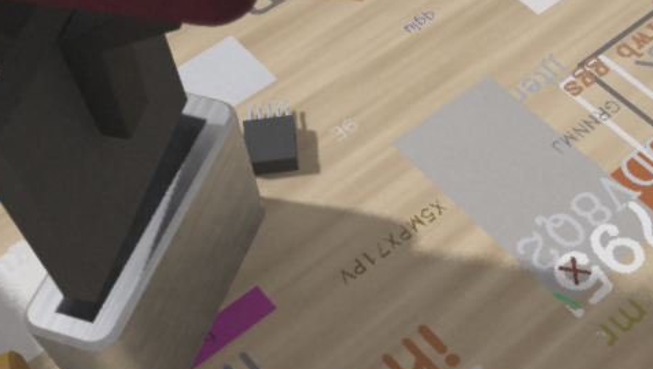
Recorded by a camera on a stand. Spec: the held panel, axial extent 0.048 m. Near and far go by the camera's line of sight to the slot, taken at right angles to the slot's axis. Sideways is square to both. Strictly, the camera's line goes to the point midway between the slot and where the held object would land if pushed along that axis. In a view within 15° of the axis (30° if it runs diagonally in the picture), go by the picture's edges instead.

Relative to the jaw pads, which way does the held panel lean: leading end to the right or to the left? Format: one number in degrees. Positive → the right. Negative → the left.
1.1
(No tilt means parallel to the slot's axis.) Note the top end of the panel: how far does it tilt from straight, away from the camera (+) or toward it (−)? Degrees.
2.1°
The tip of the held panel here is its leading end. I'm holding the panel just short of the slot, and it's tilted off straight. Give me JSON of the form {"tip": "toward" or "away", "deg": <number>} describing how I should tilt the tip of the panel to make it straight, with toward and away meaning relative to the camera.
{"tip": "away", "deg": 2.1}
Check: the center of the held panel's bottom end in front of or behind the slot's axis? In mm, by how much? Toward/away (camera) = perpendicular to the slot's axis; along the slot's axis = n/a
1.5 mm in front
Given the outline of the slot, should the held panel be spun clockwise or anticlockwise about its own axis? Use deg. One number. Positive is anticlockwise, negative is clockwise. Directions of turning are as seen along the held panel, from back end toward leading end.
-6.3
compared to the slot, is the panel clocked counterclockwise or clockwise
counterclockwise
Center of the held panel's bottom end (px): (130, 191)
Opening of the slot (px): (136, 209)
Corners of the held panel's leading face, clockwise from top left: (160, 96), (188, 100), (96, 302), (63, 297)
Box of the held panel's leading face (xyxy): [63, 96, 188, 302]
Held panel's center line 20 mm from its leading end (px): (100, 129)
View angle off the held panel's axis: 40.6°
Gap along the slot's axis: 8.1 mm
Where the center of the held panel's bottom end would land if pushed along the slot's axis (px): (140, 213)
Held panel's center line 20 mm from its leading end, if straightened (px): (101, 132)
